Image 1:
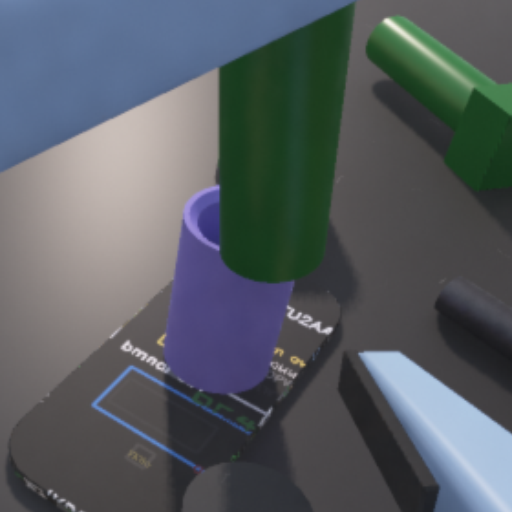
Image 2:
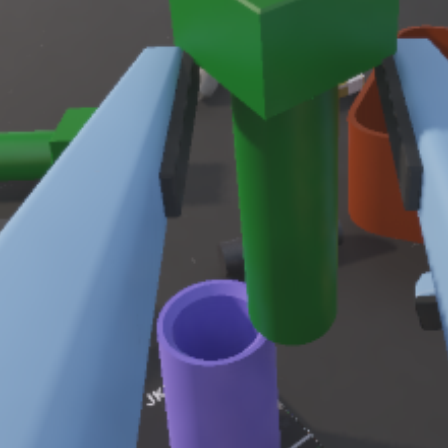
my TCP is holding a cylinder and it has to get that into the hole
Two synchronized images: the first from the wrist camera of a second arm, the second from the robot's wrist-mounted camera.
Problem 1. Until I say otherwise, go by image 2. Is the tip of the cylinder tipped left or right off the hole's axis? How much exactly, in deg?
1° right
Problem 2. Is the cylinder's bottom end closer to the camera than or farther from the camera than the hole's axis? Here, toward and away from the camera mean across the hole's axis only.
closer
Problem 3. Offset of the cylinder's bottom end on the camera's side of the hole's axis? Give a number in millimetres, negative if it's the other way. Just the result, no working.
4.7
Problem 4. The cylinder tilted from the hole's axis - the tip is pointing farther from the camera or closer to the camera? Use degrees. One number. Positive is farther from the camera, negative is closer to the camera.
10
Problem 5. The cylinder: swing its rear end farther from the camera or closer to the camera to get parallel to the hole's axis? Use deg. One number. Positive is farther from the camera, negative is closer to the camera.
10
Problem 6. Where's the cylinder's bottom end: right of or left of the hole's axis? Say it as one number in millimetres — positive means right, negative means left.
17.7
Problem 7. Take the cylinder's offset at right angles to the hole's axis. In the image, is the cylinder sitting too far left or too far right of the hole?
Right
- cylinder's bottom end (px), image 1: [271, 248]
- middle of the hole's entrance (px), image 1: [245, 219]
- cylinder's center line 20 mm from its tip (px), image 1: [276, 161]
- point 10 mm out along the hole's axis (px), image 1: [254, 179]
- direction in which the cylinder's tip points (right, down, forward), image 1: [0.13, 0.69, 0.72]
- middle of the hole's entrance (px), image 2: [215, 319]
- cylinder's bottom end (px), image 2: [292, 306]
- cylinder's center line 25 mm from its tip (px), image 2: [289, 225]
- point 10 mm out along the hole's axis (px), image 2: [212, 284]
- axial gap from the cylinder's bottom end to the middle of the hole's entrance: 6.3 mm
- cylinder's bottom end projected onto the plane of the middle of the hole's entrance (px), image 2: [293, 328]
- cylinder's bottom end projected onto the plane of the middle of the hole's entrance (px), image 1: [265, 272]
